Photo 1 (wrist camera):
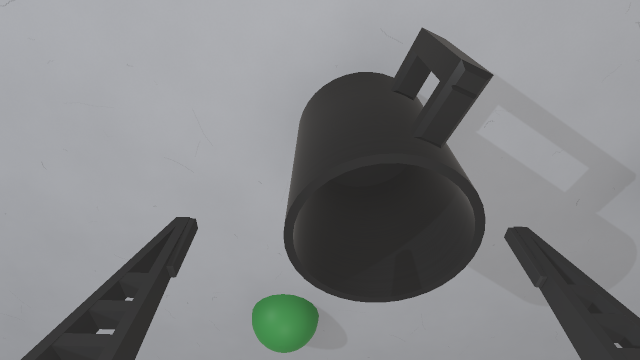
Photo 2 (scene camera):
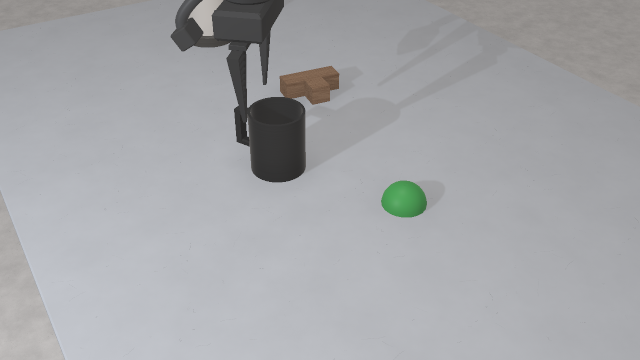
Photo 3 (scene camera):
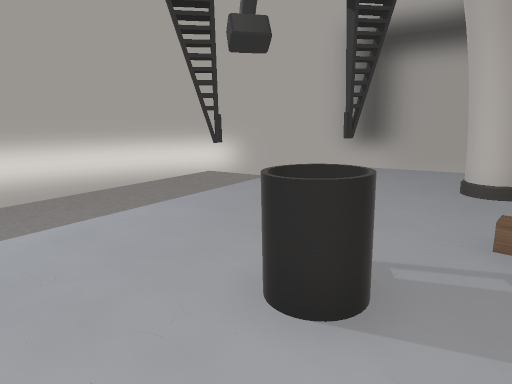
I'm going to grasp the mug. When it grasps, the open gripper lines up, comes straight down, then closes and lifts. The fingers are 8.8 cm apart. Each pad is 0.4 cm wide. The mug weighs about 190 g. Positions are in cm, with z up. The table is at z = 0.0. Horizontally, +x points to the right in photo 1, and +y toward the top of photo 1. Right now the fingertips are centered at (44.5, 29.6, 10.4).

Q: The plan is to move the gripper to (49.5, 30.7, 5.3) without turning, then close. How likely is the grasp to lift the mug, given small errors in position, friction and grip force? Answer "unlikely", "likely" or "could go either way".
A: unlikely

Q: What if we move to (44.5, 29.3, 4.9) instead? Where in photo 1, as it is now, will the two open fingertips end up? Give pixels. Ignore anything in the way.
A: (239, 143) and (446, 149)

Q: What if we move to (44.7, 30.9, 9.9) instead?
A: (200, 176) and (518, 185)

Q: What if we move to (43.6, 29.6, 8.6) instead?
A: (185, 186) and (452, 193)

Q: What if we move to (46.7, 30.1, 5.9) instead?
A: (286, 137) and (513, 144)

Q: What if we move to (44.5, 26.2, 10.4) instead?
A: (217, 300) and (474, 307)

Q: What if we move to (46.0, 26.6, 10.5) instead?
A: (258, 296) and (524, 304)

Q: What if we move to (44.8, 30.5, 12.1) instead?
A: (181, 241) and (560, 252)

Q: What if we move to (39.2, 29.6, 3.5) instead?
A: (126, 121) and (321, 127)
